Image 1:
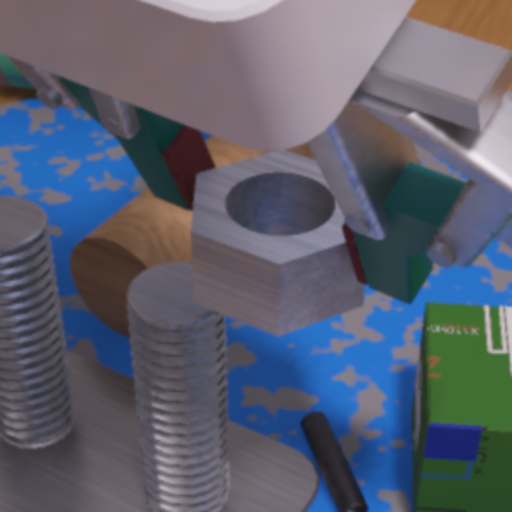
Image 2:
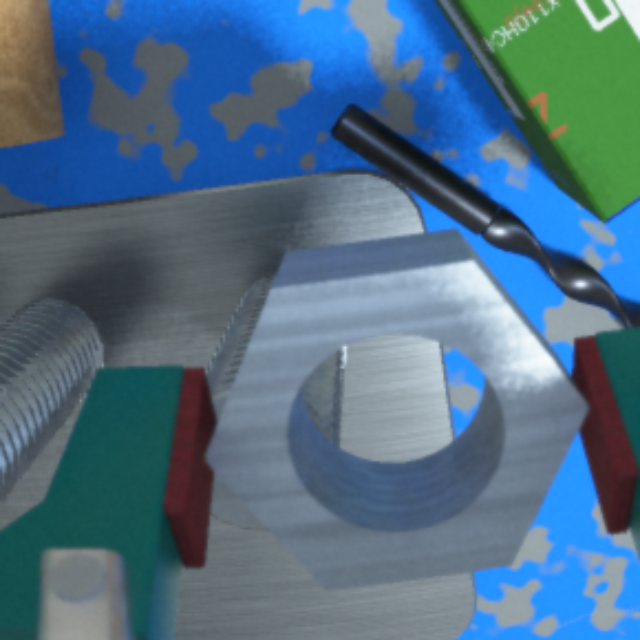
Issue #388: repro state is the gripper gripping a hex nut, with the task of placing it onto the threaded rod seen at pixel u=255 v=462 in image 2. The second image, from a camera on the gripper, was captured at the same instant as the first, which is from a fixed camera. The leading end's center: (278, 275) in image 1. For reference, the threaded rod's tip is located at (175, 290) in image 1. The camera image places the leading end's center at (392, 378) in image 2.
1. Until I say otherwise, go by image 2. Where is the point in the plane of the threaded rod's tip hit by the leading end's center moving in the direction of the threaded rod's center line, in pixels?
(391, 366)
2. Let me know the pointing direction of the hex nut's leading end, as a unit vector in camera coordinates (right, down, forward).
[-0.04, -0.04, 1.00]
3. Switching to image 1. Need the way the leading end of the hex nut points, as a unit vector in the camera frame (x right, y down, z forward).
[-0.03, 0.73, 0.68]
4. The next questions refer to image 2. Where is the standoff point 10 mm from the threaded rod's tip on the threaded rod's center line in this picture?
(245, 499)
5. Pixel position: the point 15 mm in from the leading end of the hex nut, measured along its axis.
(395, 429)
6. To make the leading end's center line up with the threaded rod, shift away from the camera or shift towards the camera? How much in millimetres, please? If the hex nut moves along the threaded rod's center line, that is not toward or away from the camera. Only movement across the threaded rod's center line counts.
away, 14.2 mm
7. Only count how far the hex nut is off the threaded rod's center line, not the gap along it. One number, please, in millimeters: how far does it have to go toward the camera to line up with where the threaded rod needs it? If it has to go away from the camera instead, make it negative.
-14.2 mm
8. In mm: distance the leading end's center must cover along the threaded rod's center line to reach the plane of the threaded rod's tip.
4.3 mm
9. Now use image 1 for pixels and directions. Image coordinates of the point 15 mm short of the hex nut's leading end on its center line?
(280, 212)
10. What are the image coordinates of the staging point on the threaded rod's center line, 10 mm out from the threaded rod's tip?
(173, 249)
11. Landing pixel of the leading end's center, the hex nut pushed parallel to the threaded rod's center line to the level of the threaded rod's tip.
(278, 292)
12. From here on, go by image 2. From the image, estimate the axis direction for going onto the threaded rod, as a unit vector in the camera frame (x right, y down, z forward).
[-0.04, -0.04, 1.00]
